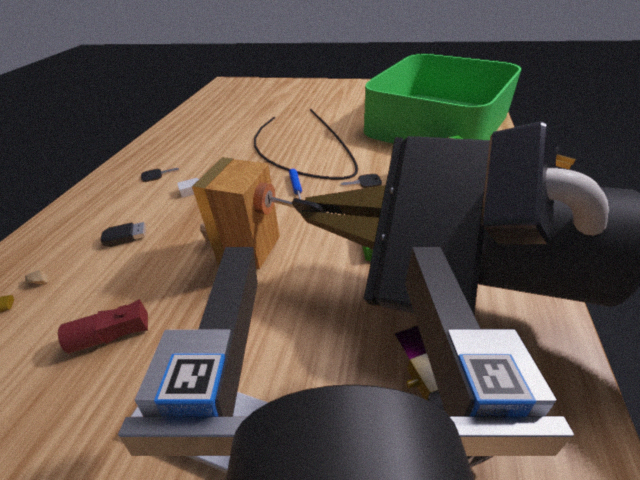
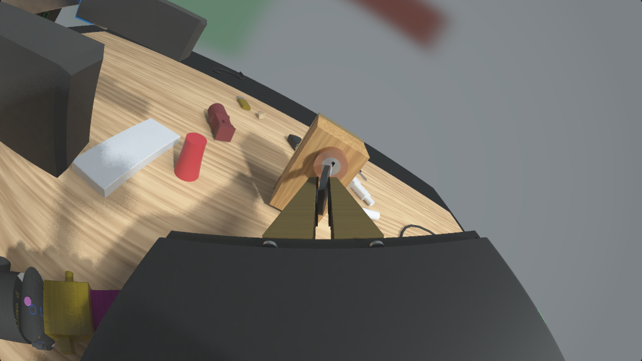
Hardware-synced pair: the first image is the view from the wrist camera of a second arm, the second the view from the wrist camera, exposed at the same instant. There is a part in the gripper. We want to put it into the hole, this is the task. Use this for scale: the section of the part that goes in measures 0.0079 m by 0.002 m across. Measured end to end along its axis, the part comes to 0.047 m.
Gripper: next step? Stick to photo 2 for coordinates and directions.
Swing the part's tail end 6.9° to the right and 4.4° further from the camera, pivoting on its tip. Turn it 27.7° clockwise, as seen from its tail end. Then guide it straight in.
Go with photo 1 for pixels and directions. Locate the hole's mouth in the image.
(268, 199)
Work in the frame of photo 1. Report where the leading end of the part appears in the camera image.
(270, 199)
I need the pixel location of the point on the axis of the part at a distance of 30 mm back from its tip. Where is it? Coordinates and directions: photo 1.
(304, 208)
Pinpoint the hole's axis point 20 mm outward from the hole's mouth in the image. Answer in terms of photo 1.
(292, 202)
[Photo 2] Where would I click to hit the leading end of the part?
(330, 167)
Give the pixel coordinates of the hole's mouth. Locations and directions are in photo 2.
(330, 166)
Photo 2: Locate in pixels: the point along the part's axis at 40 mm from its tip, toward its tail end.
(322, 194)
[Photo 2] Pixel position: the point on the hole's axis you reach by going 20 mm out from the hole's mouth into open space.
(331, 180)
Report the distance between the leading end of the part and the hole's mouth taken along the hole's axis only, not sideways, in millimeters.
1.7 mm
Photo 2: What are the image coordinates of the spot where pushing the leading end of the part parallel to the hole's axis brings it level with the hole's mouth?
(330, 166)
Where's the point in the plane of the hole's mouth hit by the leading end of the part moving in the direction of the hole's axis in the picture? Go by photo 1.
(268, 199)
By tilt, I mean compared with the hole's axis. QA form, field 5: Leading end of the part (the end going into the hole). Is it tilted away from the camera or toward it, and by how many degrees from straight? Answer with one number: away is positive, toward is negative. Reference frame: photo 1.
6.3°
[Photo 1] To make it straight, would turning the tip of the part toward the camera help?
Yes
